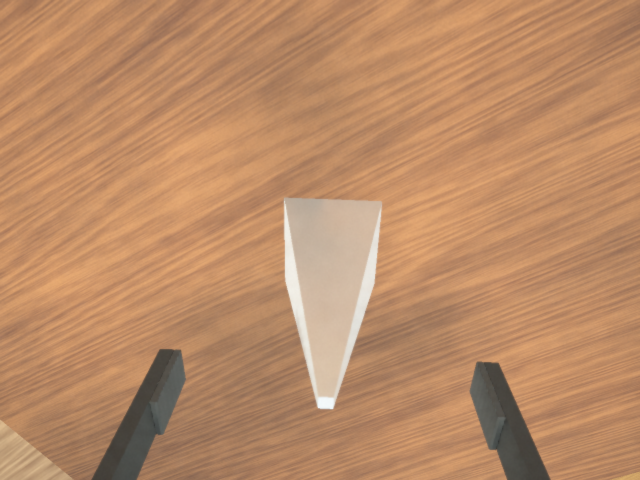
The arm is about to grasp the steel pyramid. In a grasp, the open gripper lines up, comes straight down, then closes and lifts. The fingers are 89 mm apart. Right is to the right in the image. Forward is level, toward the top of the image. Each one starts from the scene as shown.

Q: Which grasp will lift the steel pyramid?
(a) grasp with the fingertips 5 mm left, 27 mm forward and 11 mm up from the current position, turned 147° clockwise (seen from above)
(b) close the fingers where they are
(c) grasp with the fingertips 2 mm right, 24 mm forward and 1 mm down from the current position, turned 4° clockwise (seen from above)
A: (c)

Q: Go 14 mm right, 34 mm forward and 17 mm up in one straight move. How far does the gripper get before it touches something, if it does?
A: All the way

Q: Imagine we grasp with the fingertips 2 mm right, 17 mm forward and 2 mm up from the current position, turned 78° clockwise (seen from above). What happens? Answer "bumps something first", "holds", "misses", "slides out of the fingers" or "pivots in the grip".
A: holds

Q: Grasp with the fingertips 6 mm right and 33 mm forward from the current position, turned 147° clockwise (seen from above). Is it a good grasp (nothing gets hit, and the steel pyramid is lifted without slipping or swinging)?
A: No.

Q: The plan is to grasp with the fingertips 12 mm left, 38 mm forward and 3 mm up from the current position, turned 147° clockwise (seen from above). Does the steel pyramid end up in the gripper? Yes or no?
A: No

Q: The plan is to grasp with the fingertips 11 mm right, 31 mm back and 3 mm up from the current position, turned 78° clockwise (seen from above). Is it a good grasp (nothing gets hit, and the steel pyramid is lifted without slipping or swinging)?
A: No.

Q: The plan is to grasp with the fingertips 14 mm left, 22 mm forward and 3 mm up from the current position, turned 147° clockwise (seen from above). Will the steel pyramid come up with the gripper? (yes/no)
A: no

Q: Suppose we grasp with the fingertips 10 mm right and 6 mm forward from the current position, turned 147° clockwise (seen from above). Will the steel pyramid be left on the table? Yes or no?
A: Yes

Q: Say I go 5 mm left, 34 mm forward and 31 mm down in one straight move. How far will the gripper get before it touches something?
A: All the way
